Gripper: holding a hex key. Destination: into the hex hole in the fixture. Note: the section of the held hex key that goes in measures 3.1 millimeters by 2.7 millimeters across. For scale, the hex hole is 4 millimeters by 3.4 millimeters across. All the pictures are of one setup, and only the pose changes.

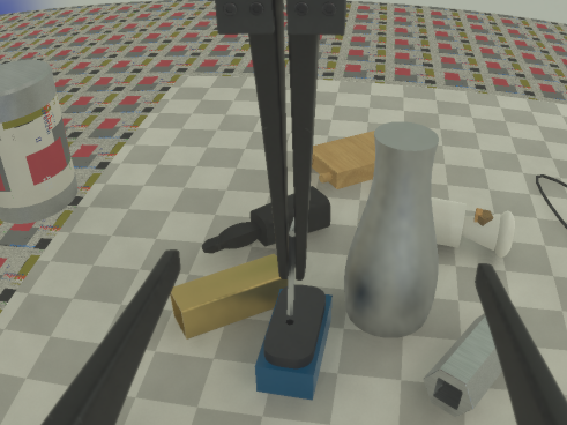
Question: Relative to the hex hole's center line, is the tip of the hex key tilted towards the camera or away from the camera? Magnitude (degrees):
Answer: 3° towards

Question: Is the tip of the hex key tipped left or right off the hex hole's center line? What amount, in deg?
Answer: 2° left

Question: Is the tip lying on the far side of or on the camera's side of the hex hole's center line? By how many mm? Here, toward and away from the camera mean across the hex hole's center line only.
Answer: 3.0 mm to the camera's side
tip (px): [290, 314]
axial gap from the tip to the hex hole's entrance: 7.8 mm

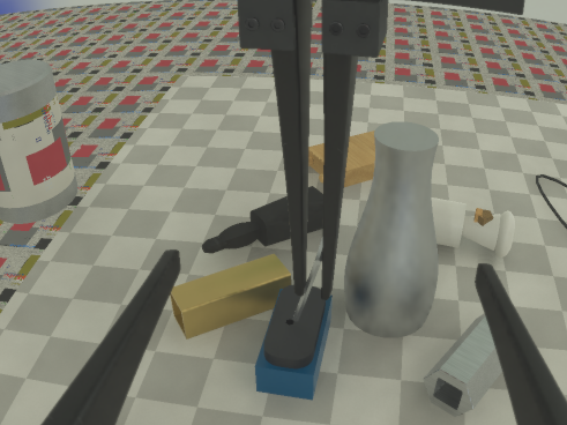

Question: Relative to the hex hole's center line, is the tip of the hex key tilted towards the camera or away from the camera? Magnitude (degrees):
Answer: 13° away

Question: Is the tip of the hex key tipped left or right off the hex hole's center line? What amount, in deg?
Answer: 12° left

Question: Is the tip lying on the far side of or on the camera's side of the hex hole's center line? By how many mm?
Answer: 1.2 mm to the camera's side
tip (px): [295, 319]
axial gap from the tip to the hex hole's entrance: 2.9 mm

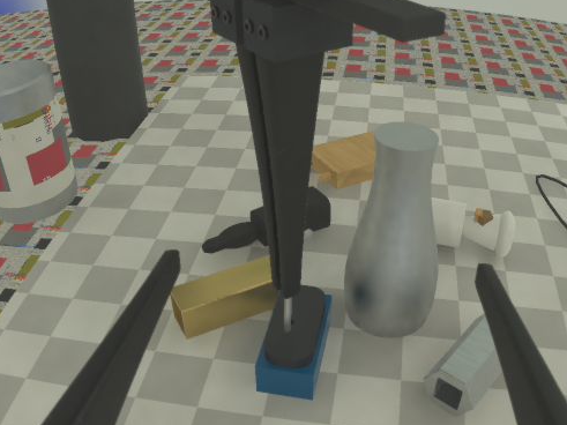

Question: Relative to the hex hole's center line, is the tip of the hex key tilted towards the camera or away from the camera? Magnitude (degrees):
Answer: 3° towards

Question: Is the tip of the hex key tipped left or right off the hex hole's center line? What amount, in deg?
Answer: 1° left

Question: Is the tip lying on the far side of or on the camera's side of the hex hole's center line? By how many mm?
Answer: 8.2 mm to the camera's side
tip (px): [287, 330]
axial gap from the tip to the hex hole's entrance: 3.0 mm

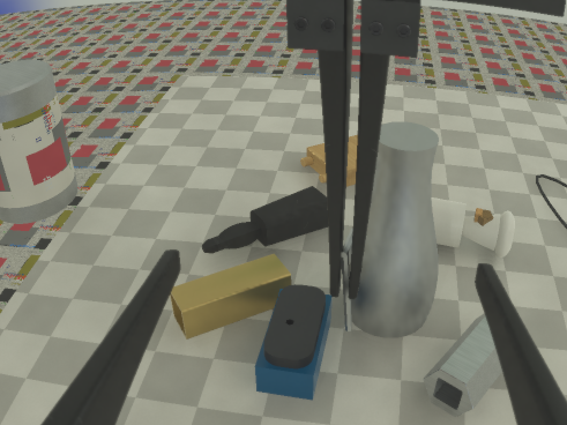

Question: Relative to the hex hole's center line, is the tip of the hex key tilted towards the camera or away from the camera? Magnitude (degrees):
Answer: 1° away

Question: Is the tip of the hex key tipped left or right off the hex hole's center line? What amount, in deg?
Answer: 5° right

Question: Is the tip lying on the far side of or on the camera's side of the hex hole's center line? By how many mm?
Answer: 6.3 mm to the camera's side
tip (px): [348, 329]
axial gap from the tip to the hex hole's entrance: 2.8 mm

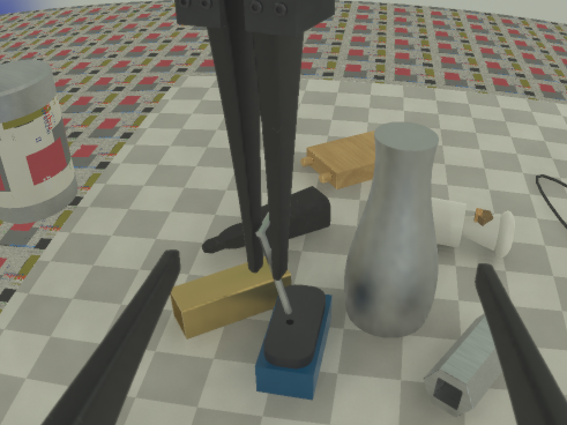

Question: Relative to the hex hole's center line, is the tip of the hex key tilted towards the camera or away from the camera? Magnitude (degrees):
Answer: 4° towards

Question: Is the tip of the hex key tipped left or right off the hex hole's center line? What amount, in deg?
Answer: 14° right

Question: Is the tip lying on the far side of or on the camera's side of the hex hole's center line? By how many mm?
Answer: 3.2 mm to the camera's side
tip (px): [288, 312]
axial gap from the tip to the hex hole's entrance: 9.0 mm

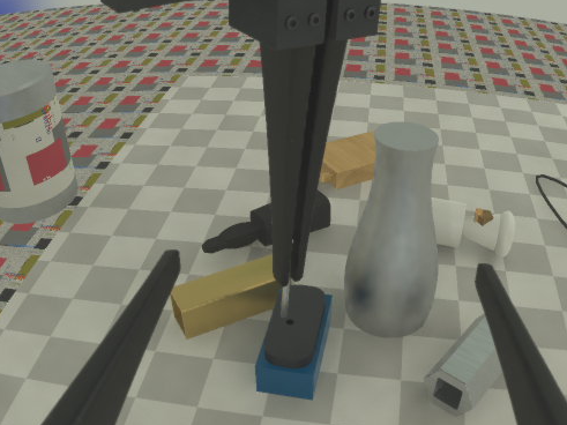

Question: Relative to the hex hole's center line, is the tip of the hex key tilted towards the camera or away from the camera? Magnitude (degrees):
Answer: 1° away

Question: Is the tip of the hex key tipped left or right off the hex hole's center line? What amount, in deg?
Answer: 4° left

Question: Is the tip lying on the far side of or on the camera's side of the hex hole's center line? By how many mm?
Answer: 1.7 mm to the camera's side
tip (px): [283, 315]
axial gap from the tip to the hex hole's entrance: 5.5 mm

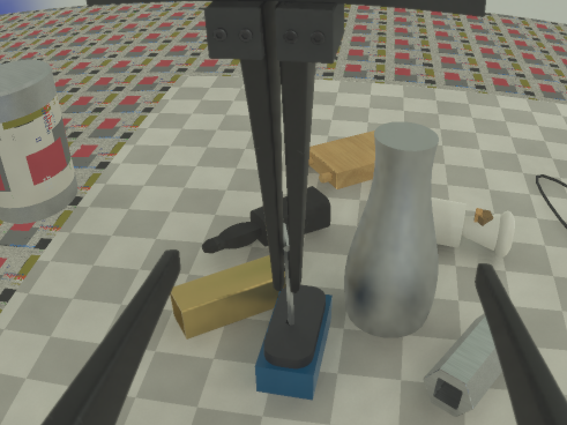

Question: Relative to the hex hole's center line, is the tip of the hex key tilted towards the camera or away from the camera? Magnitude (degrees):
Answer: 0°

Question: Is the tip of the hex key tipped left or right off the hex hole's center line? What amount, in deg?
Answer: 2° right

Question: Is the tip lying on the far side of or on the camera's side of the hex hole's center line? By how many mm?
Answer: 1.0 mm to the camera's side
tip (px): [291, 323]
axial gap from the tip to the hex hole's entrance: 0.2 mm
